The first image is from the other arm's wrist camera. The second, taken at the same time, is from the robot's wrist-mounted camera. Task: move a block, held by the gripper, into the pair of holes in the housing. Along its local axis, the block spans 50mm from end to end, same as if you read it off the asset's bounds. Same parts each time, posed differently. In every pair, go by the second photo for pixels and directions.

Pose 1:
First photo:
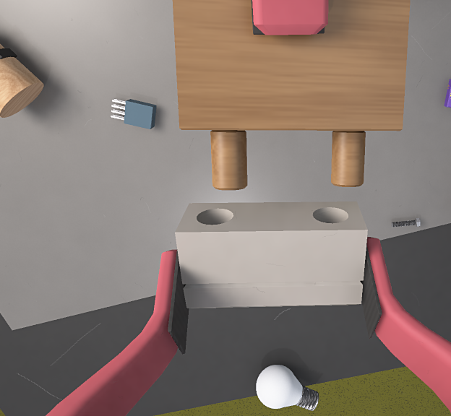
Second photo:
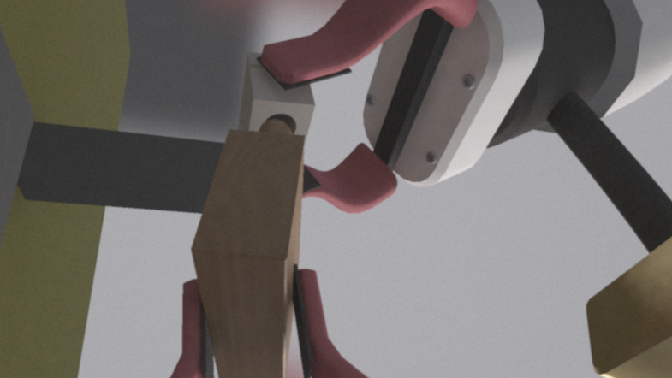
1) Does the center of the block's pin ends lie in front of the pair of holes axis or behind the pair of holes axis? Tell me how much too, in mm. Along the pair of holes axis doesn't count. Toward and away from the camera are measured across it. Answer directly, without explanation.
In front, 4.4 mm
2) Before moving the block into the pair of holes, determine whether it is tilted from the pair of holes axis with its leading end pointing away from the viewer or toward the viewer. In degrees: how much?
Away, 4.1°
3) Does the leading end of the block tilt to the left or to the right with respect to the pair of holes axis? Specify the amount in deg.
Right, 12.8°
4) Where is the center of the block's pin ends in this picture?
(276, 175)
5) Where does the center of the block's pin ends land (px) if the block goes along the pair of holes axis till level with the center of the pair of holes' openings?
(273, 155)
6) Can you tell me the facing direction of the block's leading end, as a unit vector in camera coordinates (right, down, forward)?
[0.10, -0.74, 0.66]

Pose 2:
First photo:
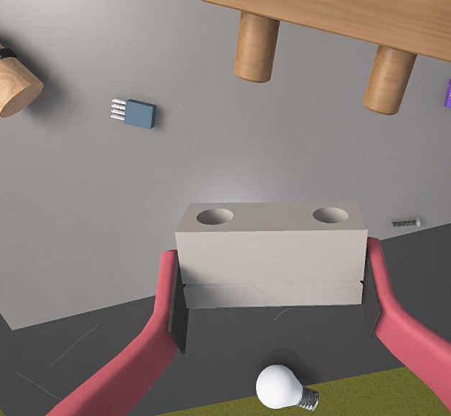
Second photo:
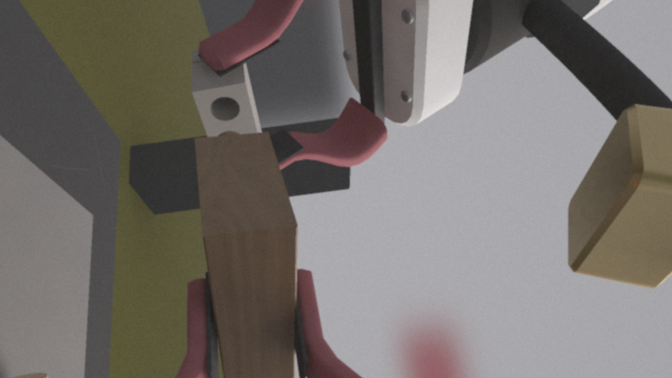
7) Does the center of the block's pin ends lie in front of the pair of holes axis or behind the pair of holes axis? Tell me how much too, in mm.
In front, 10.3 mm
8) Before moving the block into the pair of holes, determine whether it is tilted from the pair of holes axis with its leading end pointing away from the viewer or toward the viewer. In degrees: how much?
Away, 11.8°
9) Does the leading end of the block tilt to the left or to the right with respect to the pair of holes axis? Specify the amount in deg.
Left, 3.4°
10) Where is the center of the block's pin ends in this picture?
(233, 190)
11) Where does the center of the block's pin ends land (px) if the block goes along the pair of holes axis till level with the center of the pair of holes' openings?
(228, 120)
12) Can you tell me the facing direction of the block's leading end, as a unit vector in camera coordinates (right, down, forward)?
[-0.20, -0.64, 0.75]
